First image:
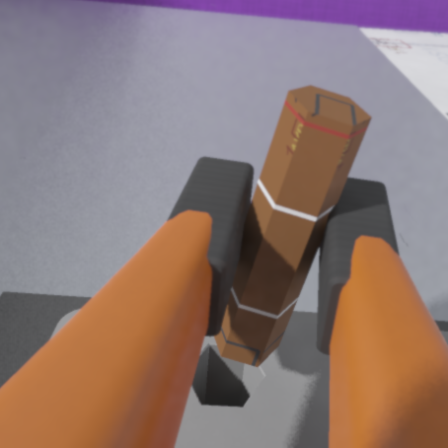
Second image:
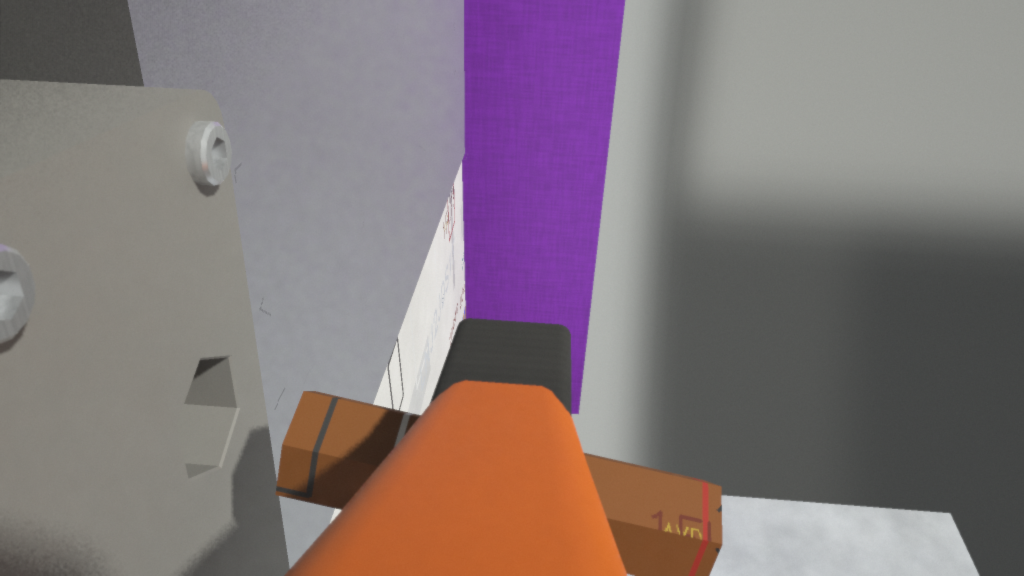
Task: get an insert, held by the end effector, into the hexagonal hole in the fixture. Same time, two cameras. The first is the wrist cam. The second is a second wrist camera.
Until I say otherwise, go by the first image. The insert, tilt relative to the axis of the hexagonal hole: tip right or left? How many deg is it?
11° left
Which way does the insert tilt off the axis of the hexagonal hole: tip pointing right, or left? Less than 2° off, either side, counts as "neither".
left
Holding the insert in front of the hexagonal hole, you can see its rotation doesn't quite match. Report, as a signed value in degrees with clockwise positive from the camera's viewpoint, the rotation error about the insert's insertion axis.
+6 degrees
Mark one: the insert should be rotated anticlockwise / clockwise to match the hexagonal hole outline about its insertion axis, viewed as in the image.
anticlockwise
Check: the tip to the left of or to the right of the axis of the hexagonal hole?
right
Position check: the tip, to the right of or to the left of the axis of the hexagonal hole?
right
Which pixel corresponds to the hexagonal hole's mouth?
(225,373)
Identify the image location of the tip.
(244,335)
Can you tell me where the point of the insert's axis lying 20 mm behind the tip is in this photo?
(280,239)
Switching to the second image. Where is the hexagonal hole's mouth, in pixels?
(211,415)
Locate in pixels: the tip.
(296,440)
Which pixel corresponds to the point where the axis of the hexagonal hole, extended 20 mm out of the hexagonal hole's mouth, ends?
(405,430)
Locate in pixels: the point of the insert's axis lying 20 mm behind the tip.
(485,483)
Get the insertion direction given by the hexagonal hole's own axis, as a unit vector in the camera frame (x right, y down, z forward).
[-1.00, -0.06, 0.05]
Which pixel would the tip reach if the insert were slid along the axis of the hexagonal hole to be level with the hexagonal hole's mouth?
(215,434)
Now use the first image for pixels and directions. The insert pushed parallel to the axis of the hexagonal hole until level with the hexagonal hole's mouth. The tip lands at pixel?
(240,373)
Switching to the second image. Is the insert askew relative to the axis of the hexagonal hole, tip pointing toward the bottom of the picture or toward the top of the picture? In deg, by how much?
8° up
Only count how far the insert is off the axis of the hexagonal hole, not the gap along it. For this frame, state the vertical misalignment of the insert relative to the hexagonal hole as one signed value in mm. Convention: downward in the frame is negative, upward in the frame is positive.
-1.8 mm
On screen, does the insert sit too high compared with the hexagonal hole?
No
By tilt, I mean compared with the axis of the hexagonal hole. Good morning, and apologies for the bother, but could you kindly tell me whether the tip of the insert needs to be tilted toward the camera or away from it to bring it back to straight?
Away
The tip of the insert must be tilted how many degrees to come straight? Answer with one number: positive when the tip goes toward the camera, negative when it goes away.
-7°
